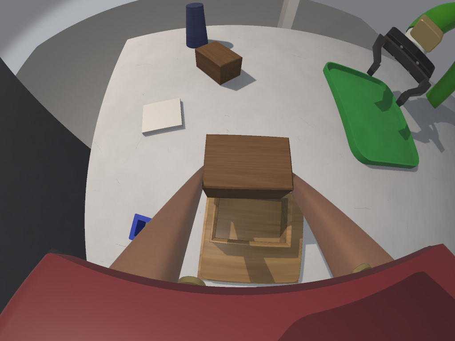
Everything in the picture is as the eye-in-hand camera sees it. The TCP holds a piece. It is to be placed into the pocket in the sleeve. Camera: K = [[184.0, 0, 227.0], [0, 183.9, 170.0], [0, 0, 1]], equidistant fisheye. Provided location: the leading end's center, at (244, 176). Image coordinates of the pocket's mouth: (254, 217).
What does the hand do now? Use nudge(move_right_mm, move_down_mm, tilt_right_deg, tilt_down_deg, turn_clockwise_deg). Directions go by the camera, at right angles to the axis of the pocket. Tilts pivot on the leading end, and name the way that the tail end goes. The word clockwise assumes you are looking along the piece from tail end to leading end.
nudge(6.8, 29.7, 3, -1, 4)
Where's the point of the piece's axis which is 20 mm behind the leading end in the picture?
(247, 166)
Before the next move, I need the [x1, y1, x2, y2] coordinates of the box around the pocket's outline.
[214, 190, 289, 242]
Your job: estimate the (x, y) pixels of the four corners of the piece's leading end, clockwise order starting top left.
(211, 155), (276, 157), (278, 198), (208, 196)
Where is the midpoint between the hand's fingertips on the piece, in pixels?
(245, 169)
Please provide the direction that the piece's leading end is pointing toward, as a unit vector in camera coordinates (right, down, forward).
[0.00, 0.32, 0.95]
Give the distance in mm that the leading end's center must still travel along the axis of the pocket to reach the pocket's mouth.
Hard to tell from nearly end-on: about 0 to 5 mm. A look from the side would settle it.
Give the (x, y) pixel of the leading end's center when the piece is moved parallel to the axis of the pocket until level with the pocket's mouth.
(243, 177)
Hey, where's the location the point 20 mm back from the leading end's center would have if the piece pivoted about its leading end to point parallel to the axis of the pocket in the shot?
(248, 166)
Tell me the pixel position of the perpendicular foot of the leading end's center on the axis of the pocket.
(255, 217)
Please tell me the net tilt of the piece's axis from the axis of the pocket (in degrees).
3 deg
